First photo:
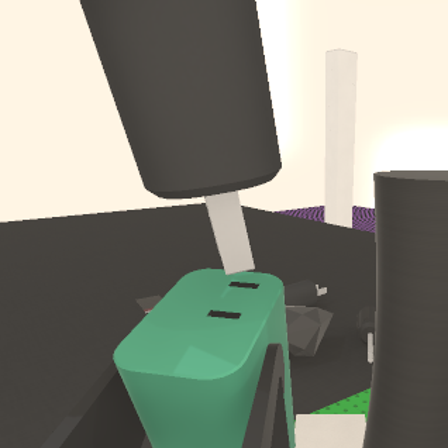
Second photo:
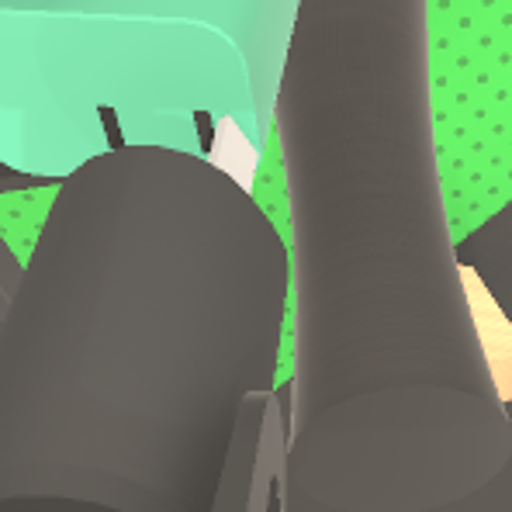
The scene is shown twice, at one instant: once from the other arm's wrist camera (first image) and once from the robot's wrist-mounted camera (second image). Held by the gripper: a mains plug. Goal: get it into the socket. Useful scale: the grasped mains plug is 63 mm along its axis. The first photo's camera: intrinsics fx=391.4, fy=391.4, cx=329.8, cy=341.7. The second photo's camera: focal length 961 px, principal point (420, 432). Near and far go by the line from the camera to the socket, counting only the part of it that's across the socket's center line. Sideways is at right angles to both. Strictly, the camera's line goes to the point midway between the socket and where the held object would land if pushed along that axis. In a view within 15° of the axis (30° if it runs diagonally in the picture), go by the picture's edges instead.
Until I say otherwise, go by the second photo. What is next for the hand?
Swing the mains plug's tail end 8° away from the camera, pivoting on its tip. Roll it 29° clockwise, as seen from its tail end. Shift the mains plug 5.7 mm left and 3.8 mm away from the camera. Then slide it straight in.

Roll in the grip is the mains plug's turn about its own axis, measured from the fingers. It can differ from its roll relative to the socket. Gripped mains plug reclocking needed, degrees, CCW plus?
-29°

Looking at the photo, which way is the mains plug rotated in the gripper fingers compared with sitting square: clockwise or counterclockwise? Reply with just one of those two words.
counterclockwise
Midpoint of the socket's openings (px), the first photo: (234, 299)
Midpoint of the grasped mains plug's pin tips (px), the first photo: (236, 262)
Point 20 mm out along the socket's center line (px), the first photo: (219, 211)
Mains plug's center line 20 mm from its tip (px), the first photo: (213, 169)
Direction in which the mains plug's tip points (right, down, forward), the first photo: [0.10, 0.83, 0.55]
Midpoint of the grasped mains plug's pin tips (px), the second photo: (198, 155)
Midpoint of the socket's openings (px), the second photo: (158, 131)
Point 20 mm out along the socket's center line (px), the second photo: (122, 239)
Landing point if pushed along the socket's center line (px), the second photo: (207, 126)
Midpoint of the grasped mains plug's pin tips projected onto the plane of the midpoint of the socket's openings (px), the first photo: (239, 283)

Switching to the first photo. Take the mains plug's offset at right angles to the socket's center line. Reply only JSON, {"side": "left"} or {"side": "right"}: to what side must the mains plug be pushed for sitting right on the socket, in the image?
{"side": "left"}

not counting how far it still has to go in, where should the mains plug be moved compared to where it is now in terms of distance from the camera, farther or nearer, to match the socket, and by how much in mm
nearer, 6.6 mm
